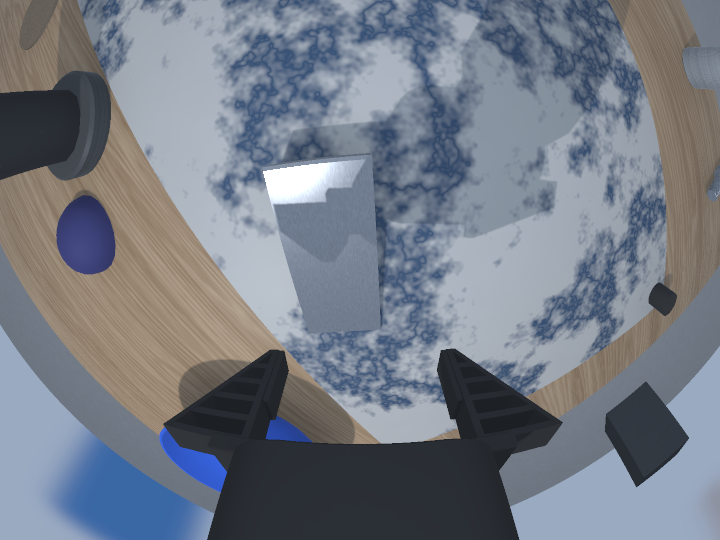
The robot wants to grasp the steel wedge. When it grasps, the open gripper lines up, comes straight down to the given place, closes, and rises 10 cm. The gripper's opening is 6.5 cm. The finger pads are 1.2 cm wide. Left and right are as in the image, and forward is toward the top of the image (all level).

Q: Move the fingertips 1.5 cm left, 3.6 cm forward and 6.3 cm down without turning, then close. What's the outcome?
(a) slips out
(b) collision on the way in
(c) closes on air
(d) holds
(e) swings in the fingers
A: d

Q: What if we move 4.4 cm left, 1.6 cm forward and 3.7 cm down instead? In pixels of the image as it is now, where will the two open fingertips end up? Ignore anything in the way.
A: [221, 285] and [339, 285]

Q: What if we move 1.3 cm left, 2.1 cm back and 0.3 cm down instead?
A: [270, 386] and [404, 389]
